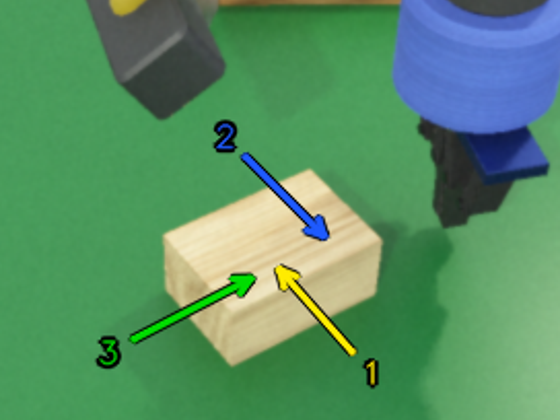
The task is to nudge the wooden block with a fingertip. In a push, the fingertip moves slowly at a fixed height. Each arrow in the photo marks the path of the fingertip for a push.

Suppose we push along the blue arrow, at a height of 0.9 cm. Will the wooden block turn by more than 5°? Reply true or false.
true
